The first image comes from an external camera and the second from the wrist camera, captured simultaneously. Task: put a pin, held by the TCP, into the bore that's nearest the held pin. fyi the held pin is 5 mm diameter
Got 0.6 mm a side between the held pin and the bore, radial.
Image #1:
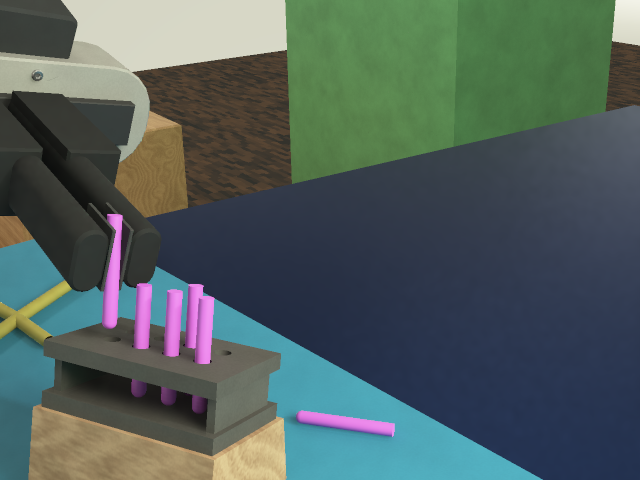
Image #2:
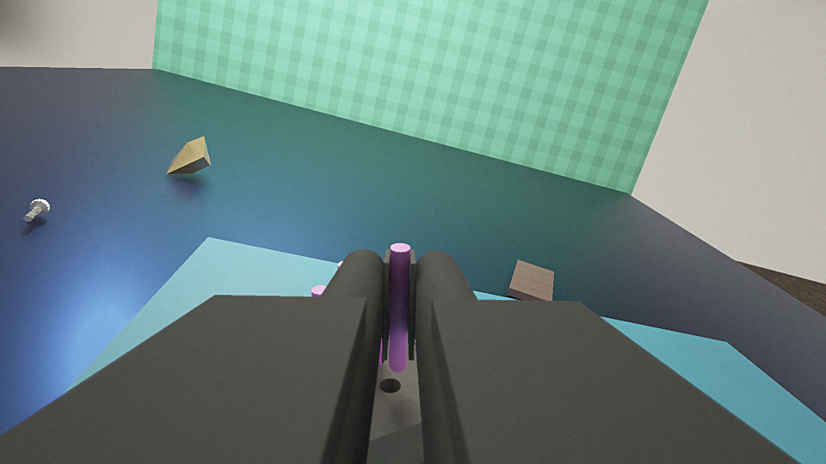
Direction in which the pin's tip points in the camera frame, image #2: [-0.04, 0.91, 0.42]
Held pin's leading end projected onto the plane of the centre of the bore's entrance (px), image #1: (108, 341)
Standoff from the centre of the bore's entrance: 4.3 mm
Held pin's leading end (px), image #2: (397, 370)
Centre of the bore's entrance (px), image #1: (112, 339)
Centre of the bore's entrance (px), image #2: (390, 385)
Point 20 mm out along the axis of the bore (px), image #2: (391, 326)
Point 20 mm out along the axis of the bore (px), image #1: (114, 281)
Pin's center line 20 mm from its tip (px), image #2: (398, 310)
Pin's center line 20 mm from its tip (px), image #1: (112, 270)

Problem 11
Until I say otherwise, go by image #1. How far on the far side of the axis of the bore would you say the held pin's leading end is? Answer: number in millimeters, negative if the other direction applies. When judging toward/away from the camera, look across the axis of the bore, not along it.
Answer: -2.1

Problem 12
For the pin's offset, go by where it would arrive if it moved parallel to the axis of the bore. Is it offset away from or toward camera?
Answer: Toward
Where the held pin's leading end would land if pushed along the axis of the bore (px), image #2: (397, 382)
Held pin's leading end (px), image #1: (109, 328)

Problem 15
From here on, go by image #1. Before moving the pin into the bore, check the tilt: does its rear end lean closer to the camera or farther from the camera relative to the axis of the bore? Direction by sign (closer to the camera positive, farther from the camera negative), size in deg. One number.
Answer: 0

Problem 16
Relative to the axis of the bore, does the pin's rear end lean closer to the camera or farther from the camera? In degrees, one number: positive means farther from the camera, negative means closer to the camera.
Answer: 0
